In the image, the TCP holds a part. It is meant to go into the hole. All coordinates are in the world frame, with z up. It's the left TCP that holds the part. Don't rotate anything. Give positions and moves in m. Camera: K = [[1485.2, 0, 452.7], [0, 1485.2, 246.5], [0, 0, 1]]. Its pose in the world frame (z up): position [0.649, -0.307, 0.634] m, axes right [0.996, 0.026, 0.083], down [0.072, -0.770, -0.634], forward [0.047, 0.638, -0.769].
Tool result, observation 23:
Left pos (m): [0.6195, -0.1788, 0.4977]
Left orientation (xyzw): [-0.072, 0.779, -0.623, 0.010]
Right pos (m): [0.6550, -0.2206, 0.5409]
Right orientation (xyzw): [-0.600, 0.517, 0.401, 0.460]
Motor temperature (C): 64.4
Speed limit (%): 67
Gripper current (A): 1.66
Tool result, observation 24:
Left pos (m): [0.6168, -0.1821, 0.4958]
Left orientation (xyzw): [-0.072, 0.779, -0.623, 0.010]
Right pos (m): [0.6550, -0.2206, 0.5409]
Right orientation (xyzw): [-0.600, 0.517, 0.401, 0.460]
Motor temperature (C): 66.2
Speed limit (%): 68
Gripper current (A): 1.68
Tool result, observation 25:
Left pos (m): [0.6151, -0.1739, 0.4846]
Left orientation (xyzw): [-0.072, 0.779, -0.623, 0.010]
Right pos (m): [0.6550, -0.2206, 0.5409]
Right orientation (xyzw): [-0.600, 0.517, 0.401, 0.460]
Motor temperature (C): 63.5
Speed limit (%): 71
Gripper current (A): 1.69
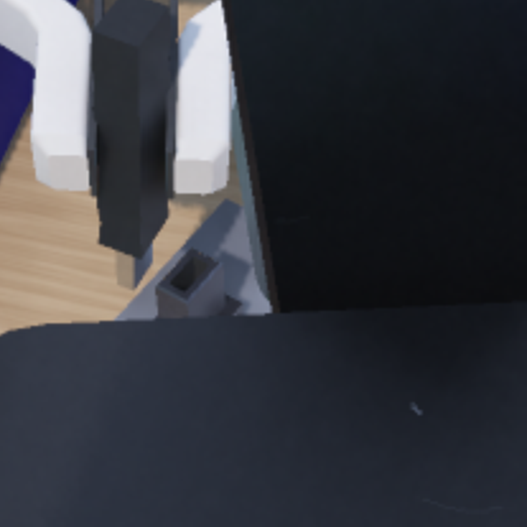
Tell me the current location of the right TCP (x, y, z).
[0.6550, -0.2206, 0.5409]
